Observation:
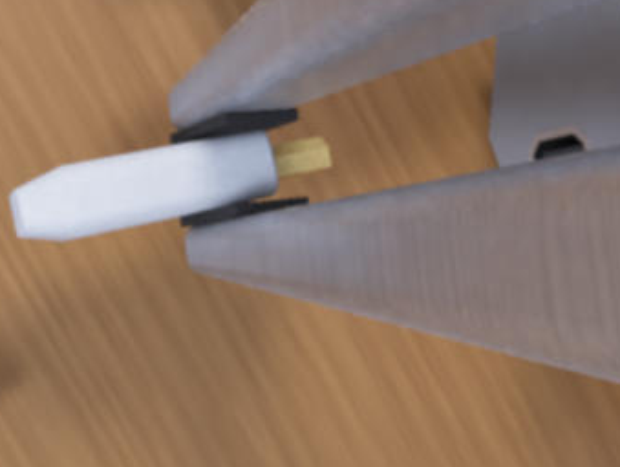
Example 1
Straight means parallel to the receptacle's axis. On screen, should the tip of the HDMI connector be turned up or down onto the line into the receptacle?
down
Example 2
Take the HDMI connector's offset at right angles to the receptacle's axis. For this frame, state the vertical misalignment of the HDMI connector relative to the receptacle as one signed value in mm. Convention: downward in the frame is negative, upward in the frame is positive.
+3.4 mm
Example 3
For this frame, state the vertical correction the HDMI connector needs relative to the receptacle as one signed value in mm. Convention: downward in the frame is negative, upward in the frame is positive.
-3.4 mm
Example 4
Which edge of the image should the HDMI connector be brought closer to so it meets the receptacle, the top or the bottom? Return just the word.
bottom
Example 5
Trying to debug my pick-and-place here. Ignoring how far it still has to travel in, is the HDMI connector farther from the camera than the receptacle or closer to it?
Closer
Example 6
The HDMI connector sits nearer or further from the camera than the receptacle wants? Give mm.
Nearer, 1.4 mm.
